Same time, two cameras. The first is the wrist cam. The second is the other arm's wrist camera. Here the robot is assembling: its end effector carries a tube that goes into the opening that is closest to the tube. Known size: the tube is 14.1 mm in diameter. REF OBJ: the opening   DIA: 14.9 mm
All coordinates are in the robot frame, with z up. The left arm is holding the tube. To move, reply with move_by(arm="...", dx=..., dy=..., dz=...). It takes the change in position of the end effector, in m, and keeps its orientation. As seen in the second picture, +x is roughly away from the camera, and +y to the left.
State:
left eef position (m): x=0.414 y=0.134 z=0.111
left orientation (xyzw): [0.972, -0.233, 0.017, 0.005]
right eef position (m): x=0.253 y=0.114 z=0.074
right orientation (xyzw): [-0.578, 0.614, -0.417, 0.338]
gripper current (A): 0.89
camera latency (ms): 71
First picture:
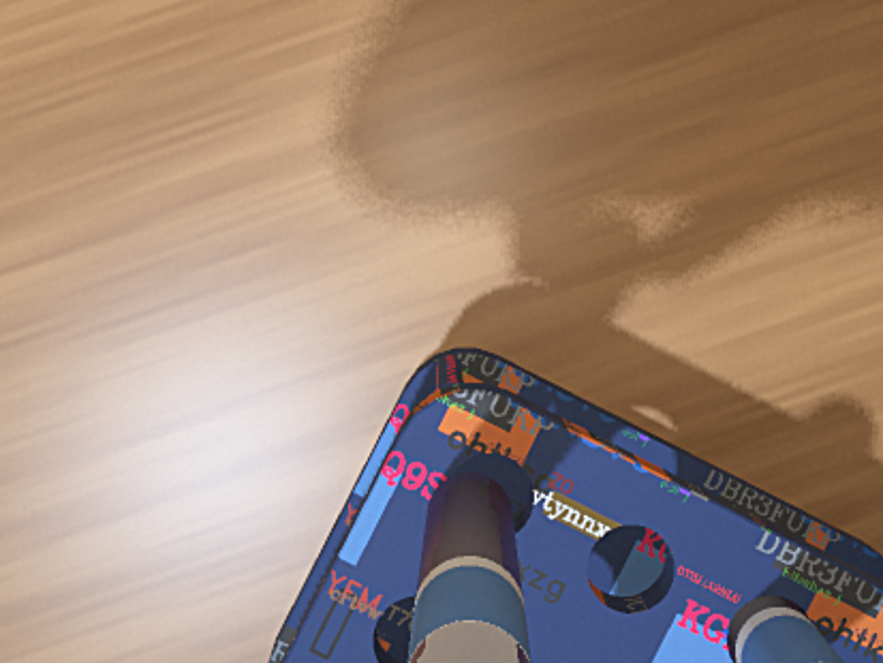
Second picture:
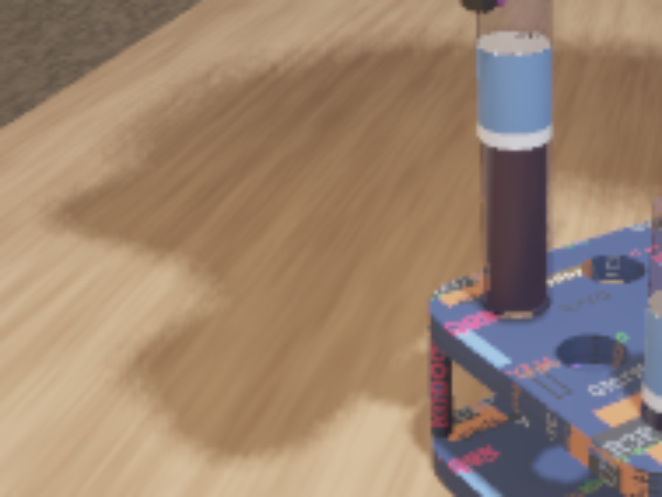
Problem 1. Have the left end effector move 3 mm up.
move_by(arm="left", dx=0.000, dy=0.000, dz=0.003)
